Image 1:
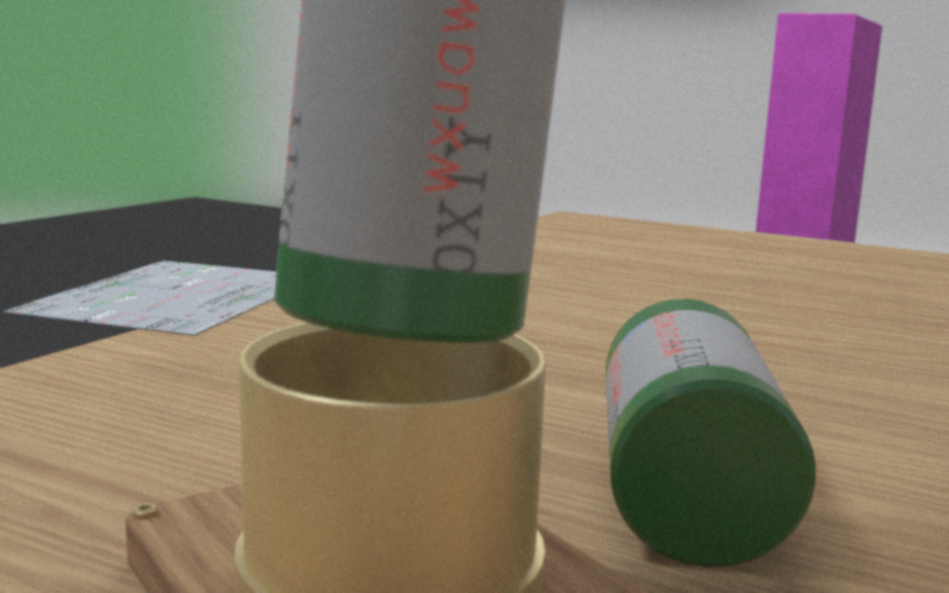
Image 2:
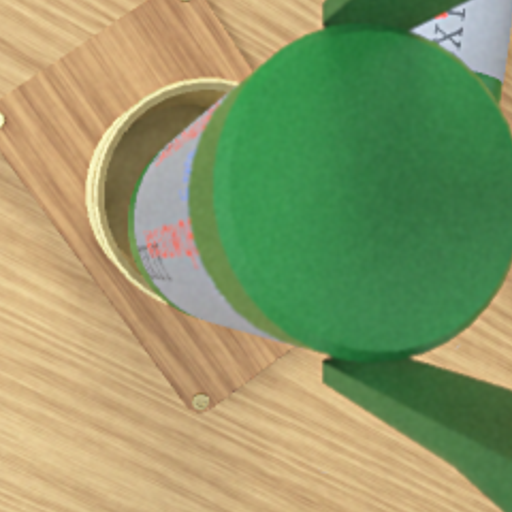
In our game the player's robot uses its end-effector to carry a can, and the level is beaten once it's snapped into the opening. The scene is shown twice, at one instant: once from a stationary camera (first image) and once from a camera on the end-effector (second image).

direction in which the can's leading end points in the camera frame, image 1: [-0.12, 0.99, 0.12]
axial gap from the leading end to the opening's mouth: 10 mm
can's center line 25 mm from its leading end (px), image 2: (248, 219)
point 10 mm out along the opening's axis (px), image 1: (395, 311)
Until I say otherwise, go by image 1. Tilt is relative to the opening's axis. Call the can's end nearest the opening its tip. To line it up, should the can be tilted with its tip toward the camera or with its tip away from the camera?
Tilt it 6° with its tip away from the camera.
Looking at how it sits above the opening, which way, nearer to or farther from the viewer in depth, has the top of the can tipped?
Away from the viewer
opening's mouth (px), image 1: (394, 353)
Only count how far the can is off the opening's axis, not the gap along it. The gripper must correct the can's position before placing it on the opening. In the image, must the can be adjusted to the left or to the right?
To the left
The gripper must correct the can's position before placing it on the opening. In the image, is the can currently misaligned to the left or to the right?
To the right
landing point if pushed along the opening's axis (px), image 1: (398, 363)
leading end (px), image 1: (399, 319)
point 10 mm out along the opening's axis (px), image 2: (217, 196)
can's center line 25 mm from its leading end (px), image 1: (411, 206)
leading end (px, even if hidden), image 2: (222, 225)
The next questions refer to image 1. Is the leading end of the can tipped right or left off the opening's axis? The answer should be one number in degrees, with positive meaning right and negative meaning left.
-5
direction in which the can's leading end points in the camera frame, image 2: [-0.25, 0.05, 0.97]
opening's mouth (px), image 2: (211, 196)
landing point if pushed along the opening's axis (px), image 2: (216, 223)
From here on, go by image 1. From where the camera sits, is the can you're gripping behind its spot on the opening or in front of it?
In front
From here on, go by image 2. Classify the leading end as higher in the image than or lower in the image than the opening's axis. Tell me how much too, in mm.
8 mm lower
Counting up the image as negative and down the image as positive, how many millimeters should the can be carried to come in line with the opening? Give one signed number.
-8 mm
